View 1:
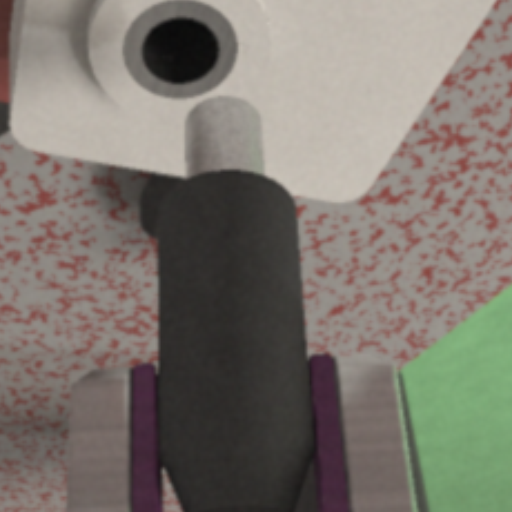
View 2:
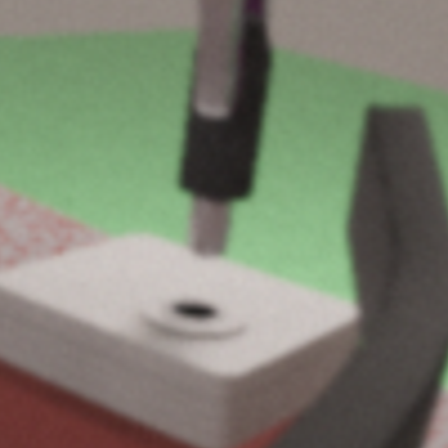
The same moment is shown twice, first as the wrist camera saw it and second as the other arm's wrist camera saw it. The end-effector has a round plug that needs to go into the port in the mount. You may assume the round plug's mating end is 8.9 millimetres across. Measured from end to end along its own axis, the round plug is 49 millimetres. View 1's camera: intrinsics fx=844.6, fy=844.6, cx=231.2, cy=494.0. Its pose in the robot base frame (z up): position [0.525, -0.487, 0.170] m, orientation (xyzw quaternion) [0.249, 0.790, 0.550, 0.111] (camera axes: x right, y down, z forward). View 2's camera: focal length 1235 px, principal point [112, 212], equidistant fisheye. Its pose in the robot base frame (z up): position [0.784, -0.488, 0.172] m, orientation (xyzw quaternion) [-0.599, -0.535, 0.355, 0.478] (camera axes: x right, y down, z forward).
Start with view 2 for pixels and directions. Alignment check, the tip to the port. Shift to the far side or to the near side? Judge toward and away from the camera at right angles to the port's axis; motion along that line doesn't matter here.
Near side

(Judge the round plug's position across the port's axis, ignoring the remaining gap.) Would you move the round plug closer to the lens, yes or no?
Yes

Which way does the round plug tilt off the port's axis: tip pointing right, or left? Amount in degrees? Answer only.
Left, 1°

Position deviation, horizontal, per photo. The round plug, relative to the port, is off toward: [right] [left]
Right

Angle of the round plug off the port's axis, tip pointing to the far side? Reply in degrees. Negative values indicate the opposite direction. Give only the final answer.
+4

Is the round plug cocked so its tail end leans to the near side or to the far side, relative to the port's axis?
Near side

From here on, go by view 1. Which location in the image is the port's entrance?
[180, 51]

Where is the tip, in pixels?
[223, 116]

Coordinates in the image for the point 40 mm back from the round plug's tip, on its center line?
[235, 435]

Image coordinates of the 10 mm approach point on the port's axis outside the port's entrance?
[187, 114]

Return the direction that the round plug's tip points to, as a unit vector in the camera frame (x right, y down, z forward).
[-0.04, -0.94, 0.33]

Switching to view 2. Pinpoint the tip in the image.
[205, 253]

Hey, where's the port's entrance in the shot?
[195, 310]

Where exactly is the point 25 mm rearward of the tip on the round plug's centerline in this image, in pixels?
[222, 135]

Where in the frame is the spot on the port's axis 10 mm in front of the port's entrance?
[200, 264]

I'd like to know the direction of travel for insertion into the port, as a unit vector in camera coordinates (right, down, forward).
[-0.09, 0.95, 0.29]

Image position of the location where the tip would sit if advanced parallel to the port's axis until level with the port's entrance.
[199, 304]

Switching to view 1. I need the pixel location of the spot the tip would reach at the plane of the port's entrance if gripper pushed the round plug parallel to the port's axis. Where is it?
[214, 47]
